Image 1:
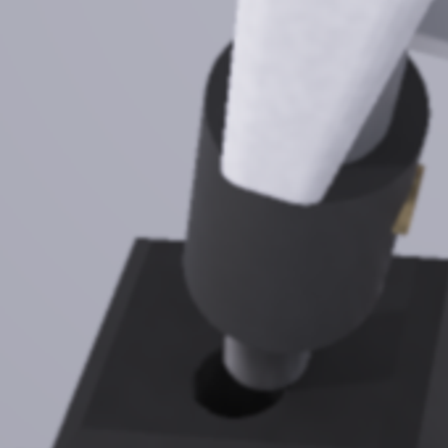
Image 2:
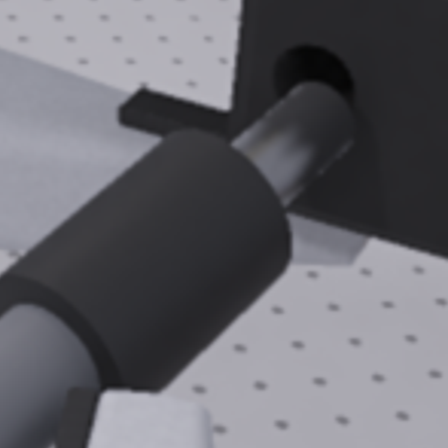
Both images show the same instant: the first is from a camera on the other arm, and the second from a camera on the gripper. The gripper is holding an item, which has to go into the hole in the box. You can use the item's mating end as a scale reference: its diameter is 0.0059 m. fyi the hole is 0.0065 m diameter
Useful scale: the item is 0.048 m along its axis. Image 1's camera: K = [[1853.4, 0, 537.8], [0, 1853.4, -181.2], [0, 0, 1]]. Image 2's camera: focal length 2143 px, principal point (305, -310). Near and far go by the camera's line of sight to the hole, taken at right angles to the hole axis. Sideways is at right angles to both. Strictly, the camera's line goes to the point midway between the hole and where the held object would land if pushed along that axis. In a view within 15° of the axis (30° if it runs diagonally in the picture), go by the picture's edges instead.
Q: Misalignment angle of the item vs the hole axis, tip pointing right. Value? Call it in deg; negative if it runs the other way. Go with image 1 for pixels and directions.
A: -8

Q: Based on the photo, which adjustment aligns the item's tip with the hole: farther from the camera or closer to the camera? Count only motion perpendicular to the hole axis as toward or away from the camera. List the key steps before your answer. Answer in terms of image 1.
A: Image 1: tip at (266, 351), hole at (241, 378)
Image 2: tip at (325, 114), hole at (313, 86)
Let g be the gap along the axis, d the offset away from image 1's camera, and s the offset to the right in image 1
s ≈ 1.9 mm
In image 1 it looks 1.5 mm out along the axis: 0.68 g + 0.73 d - 0.01 s = 1.5
In image 2 it looks 1.0 mm out along the axis: 0.52 g - 0.65 d + 0.56 s = 1.0
Solving: g = 1.1 mm, d = 1.0 mm
Final answer: closer

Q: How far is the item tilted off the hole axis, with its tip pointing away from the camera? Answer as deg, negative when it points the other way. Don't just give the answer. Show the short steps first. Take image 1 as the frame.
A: Tip at (266, 351)
10 mm back along its center line: (281, 280)
If it were straight, that would be at (254, 243)
The difference has a component of 33.8 px closer to the camera
At about 10.95 px/mm, that's 33.8 / 10.95 = 3.1 mm
Its tail end leans asin(3.1 / 10) = 18° that way, so its tip points farther from the camera
Final answer: +18
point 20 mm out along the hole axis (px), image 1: (213, 154)
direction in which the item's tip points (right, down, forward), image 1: [-0.20, 0.67, 0.72]
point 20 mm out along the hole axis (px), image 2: (208, 202)
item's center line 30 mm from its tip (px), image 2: (56, 354)
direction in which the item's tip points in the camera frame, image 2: [0.59, -0.38, 0.71]
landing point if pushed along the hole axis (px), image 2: (330, 109)
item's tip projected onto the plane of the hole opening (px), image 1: (267, 362)

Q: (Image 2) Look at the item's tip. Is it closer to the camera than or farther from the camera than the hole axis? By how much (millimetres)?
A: farther, 0.5 mm
